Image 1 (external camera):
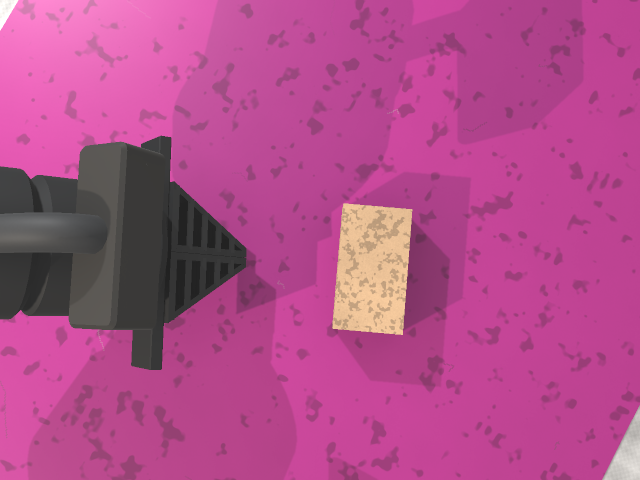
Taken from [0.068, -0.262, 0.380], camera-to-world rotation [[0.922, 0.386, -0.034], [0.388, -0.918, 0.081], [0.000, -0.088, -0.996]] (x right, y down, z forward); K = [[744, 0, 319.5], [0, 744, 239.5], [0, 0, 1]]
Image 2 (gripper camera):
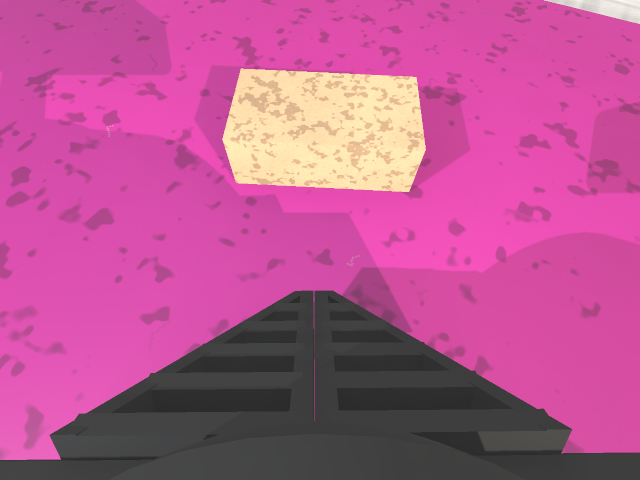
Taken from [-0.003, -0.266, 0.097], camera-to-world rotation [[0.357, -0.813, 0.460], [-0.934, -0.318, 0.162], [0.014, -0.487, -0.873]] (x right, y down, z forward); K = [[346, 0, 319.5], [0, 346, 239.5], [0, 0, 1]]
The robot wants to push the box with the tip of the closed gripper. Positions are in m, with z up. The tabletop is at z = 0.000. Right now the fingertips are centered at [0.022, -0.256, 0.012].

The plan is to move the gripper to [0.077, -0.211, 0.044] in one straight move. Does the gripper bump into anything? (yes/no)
no

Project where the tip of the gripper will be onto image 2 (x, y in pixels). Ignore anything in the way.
[233, 29]

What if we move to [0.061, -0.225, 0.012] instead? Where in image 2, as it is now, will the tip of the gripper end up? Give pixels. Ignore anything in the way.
[270, 167]

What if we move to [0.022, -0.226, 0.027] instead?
[190, 247]

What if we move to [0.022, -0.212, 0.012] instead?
[163, 256]

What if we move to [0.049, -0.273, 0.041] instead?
[439, 181]
